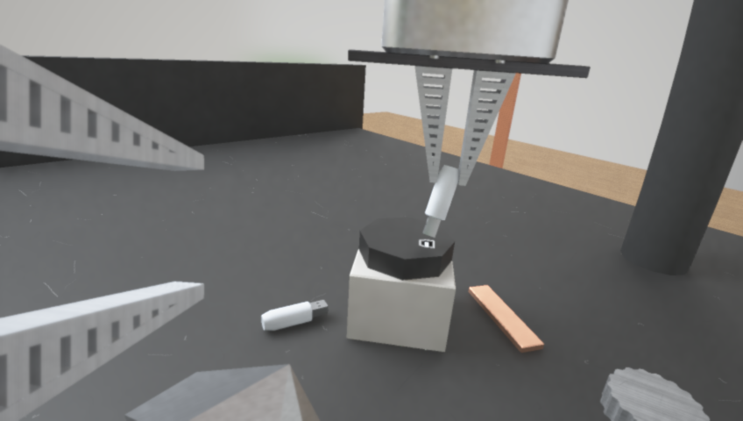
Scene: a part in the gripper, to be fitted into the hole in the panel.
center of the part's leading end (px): [428, 235]
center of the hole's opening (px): [426, 243]
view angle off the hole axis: 63.3°
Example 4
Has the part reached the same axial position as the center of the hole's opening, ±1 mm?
no
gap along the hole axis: 7.1 mm
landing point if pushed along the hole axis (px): [427, 245]
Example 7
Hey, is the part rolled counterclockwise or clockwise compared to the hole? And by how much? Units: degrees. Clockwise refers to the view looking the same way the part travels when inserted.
Unclear from this view: somewhere between 31.0° clockwise and 5.0° counterclockwise. I'd look again from closer, or from another side.
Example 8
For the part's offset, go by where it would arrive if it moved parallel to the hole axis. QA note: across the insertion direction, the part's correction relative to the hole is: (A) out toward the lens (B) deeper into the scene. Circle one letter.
B
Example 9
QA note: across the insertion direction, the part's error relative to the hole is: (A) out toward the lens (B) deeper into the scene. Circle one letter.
A
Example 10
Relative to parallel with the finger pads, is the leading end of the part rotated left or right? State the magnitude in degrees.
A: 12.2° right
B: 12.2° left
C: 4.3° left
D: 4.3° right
B
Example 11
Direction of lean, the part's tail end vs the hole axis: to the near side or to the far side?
far side
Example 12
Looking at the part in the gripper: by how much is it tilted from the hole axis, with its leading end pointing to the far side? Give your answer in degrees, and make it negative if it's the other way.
-18.3
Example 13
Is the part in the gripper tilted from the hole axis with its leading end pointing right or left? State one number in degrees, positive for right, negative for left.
-11.1
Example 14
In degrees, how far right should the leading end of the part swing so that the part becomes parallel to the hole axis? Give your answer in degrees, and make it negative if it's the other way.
11.1
